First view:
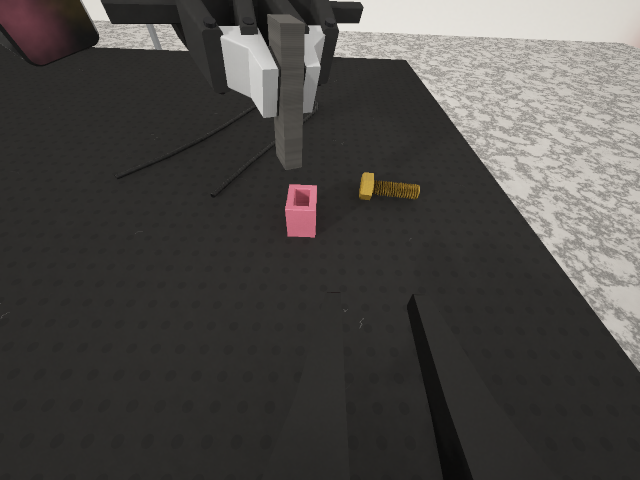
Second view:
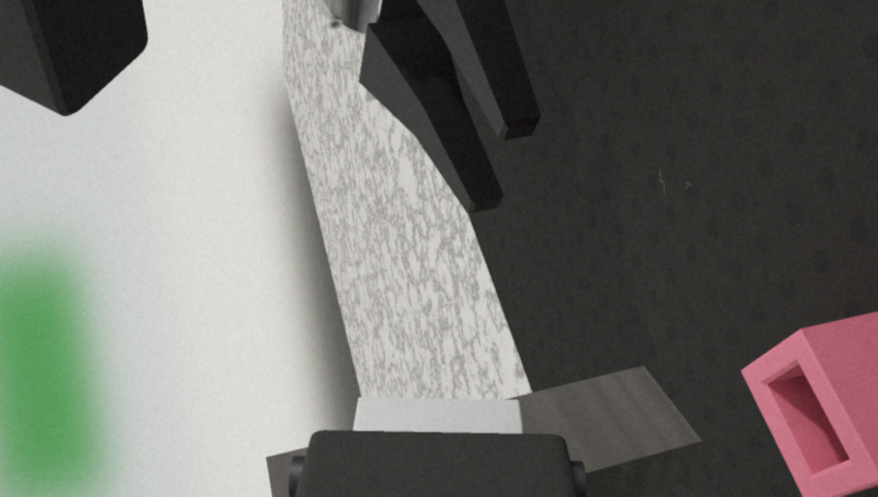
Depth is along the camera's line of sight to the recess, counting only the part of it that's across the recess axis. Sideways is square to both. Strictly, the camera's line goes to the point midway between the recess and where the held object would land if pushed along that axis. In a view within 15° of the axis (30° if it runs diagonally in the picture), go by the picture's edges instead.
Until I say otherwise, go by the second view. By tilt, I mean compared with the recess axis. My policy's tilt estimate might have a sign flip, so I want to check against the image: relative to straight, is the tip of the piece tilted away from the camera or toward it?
The tip is tilted toward the camera.
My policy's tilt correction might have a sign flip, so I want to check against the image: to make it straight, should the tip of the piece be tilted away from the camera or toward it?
The tip should be tilted away from the camera.
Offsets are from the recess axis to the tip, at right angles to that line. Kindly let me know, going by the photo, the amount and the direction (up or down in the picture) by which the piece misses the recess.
Up, 5.2 mm
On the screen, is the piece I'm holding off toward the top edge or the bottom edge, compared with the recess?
top
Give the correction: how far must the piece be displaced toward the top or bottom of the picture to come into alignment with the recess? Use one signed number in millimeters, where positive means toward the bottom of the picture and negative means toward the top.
+5.2 mm
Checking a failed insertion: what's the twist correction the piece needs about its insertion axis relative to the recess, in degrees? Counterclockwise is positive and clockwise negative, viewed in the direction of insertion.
-25.6°
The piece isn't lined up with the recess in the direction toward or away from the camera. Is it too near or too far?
Too near
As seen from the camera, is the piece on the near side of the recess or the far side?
near
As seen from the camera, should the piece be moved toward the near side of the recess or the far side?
far
